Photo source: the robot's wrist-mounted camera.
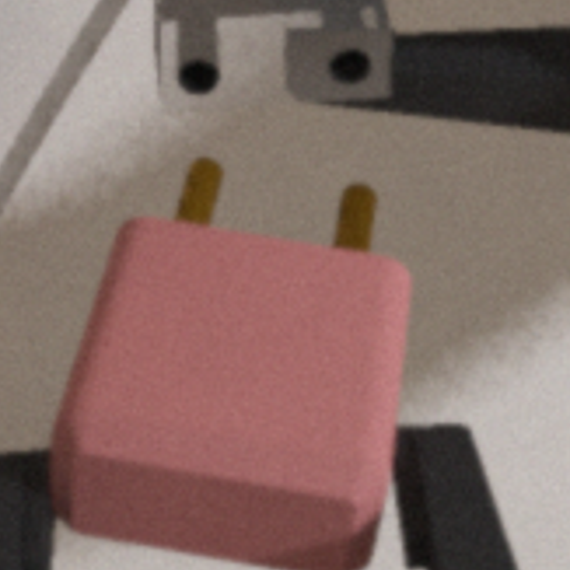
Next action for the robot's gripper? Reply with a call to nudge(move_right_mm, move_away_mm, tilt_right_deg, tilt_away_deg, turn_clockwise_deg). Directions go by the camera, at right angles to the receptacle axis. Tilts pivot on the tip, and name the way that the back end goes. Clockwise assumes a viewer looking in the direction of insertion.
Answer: nudge(0.2, -7.0, 11, 2, -9)

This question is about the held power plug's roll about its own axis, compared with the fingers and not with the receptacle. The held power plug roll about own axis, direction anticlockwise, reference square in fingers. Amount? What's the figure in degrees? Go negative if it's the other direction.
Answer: -8.6

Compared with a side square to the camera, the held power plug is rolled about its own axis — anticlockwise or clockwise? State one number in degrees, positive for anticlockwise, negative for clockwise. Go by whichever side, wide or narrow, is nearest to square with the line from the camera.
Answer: 3.4

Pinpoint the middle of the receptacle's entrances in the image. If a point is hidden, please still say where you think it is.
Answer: (274, 72)

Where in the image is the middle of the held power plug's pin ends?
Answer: (282, 182)

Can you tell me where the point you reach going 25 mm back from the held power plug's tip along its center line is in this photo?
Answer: (253, 317)

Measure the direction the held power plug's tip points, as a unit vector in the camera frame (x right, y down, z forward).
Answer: [0.15, -0.66, 0.74]

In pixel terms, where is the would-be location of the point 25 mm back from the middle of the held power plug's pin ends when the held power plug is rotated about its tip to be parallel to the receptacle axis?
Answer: (296, 322)

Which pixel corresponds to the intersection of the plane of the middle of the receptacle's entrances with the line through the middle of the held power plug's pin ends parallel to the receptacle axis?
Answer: (276, 117)
